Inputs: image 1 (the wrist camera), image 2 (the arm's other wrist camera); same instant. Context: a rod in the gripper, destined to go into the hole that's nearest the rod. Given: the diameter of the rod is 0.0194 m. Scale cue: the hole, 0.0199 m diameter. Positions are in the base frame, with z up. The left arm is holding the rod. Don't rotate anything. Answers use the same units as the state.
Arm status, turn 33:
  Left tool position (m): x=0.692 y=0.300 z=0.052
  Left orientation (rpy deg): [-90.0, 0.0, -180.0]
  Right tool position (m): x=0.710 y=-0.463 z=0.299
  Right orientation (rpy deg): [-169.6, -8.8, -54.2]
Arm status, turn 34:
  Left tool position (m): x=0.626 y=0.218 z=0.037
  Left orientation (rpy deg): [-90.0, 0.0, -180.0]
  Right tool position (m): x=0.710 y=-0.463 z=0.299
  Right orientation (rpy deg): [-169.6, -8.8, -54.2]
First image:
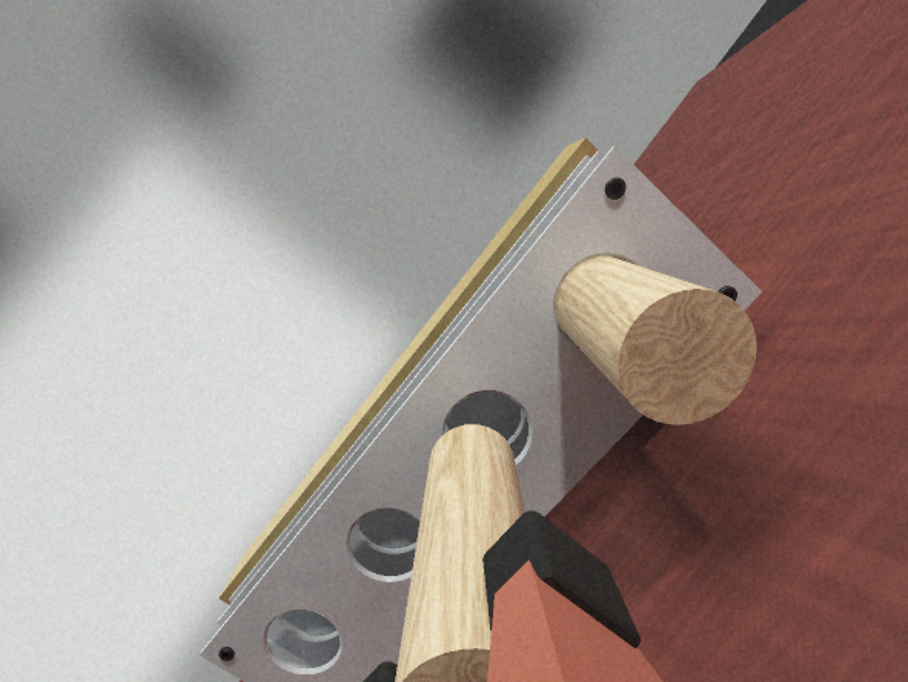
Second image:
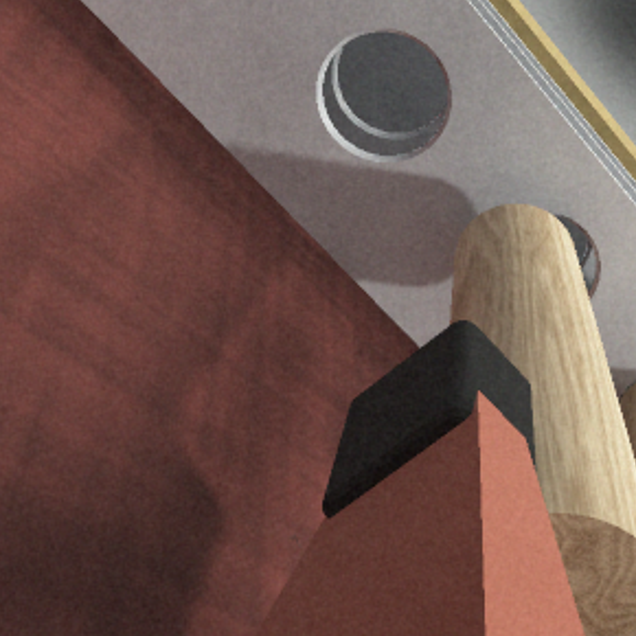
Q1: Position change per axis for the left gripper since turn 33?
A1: x=-0.066 y=-0.082 z=-0.015
